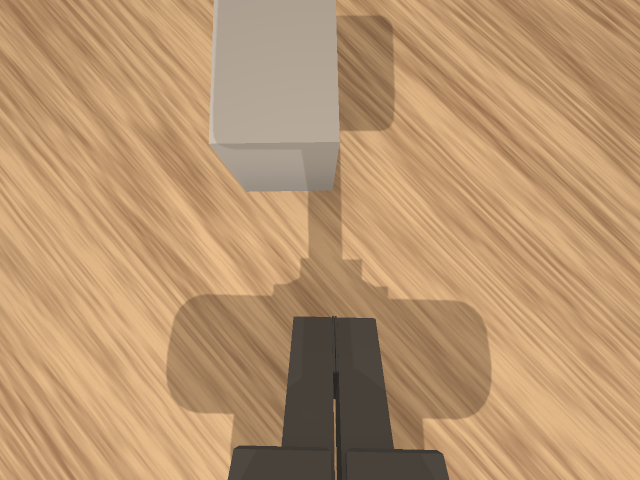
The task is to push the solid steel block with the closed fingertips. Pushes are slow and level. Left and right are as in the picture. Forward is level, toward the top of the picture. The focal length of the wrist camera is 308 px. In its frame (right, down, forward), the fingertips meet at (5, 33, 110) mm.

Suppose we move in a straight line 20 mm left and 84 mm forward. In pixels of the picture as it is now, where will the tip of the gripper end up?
(282, 112)

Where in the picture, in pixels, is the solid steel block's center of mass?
(283, 111)

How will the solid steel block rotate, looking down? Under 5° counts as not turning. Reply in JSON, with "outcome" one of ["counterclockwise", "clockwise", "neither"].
{"outcome": "neither"}

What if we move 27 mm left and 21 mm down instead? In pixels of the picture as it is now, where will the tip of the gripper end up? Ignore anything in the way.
(266, 324)
